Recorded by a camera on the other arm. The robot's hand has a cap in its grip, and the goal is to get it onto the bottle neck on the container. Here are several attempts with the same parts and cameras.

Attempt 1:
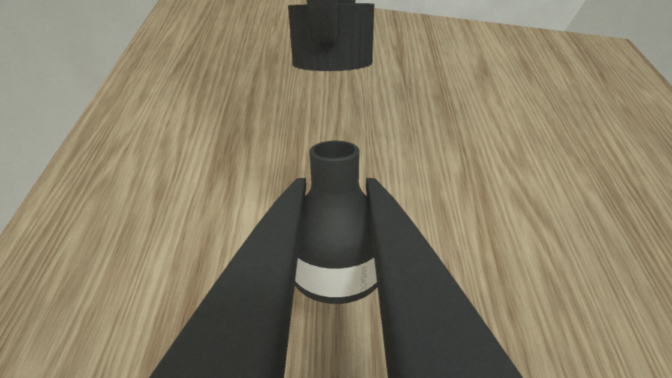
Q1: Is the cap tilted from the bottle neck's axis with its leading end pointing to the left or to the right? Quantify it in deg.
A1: 0.0°

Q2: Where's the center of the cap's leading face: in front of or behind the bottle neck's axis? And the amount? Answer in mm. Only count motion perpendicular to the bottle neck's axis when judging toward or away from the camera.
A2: 0.0 mm

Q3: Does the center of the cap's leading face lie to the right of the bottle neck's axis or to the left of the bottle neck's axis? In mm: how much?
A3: 0.0 mm
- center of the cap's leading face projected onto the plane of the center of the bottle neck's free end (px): (334, 149)

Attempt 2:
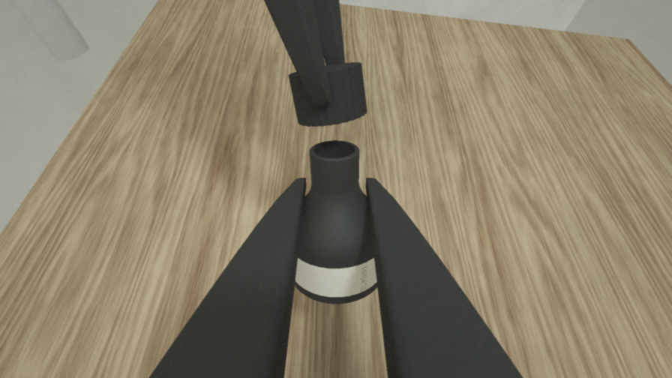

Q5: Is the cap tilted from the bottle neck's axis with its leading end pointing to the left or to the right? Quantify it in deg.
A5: right, 7.6°

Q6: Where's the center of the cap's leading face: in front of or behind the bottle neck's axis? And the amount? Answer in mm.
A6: behind, 6.2 mm

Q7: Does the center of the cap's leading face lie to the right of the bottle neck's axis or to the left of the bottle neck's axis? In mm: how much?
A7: left, 0.5 mm
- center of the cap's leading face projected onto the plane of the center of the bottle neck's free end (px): (332, 142)

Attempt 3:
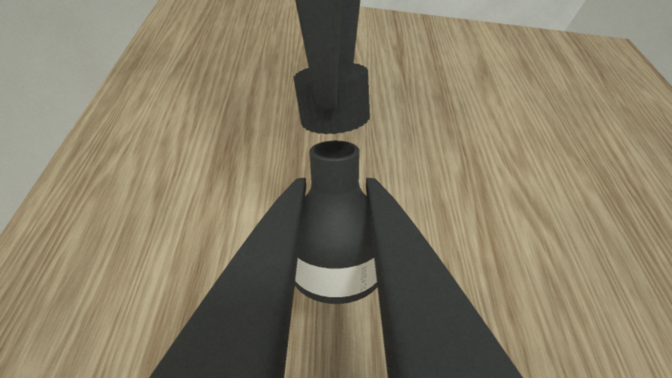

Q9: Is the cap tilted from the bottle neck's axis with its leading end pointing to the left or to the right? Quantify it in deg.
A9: right, 4.5°

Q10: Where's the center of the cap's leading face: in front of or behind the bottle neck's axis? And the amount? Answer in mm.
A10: behind, 6.9 mm

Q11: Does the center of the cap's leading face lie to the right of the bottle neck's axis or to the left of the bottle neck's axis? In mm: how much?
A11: right, 0.6 mm
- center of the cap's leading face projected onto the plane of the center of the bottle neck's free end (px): (335, 142)

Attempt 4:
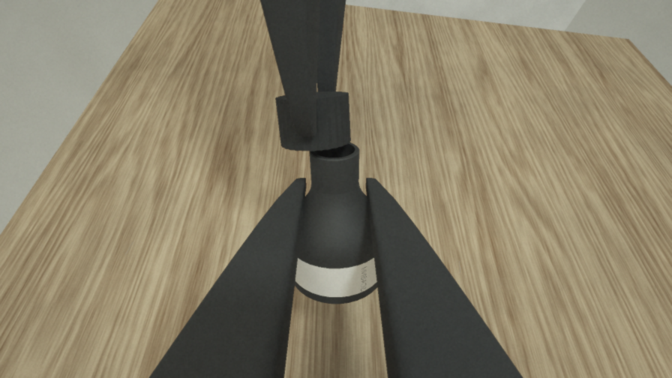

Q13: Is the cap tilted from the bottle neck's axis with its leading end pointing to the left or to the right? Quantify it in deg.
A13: right, 2.0°

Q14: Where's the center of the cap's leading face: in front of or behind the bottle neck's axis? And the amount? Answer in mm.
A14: behind, 2.0 mm

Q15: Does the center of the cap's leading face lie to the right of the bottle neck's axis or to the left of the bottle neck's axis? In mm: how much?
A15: left, 6.6 mm
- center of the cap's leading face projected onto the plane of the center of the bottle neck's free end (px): (316, 147)

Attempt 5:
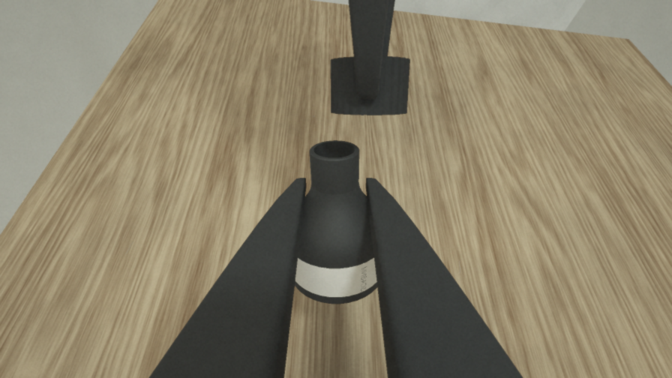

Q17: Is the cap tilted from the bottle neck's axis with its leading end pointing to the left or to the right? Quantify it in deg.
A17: left, 0.6°

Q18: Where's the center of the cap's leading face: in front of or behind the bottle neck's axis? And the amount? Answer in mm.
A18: in front, 1.8 mm

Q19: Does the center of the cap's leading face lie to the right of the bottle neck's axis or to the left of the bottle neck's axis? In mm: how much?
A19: right, 11.8 mm
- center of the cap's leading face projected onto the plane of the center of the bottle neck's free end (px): (367, 151)

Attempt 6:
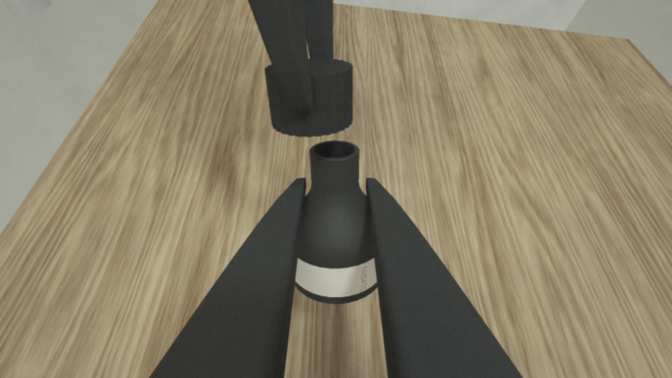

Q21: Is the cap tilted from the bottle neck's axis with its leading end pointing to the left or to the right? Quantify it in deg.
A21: right, 0.5°

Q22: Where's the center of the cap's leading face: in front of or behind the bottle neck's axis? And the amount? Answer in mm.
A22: in front, 10.2 mm

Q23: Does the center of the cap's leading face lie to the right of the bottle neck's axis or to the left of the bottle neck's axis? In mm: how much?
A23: left, 7.1 mm
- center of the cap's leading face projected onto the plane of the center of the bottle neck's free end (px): (314, 162)

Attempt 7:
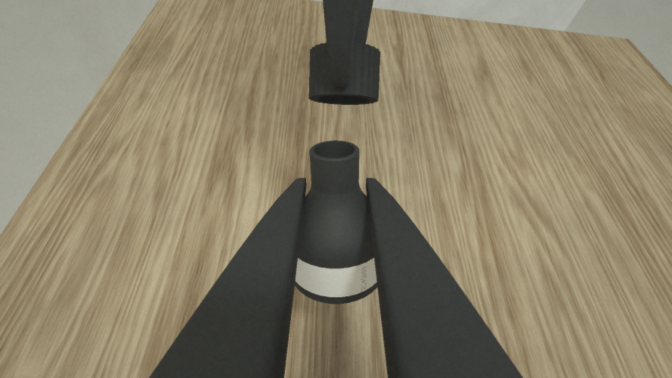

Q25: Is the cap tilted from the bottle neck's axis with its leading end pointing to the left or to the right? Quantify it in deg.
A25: left, 2.8°

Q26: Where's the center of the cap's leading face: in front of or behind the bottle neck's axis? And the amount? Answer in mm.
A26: behind, 9.7 mm

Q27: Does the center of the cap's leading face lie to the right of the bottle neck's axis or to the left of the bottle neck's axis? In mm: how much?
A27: right, 3.6 mm
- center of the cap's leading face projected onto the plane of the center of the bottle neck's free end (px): (343, 139)

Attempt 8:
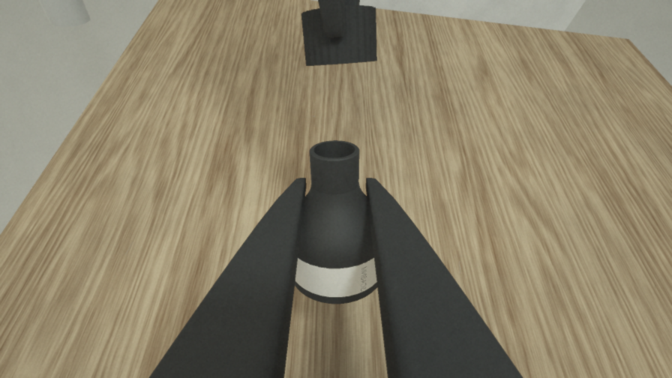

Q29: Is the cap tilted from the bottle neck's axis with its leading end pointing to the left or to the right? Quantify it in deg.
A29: right, 2.9°

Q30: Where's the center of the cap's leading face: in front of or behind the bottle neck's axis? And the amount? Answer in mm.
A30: behind, 13.7 mm

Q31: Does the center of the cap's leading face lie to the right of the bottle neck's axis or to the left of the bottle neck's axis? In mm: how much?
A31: right, 3.0 mm
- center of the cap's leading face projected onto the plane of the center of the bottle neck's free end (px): (342, 135)
